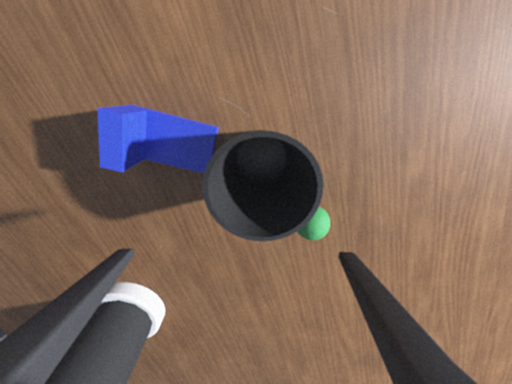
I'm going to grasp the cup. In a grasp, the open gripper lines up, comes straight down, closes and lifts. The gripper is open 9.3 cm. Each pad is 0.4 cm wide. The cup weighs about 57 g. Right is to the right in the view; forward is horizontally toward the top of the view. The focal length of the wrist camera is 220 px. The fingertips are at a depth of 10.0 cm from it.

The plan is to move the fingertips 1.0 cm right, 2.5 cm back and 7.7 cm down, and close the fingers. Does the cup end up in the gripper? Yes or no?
No
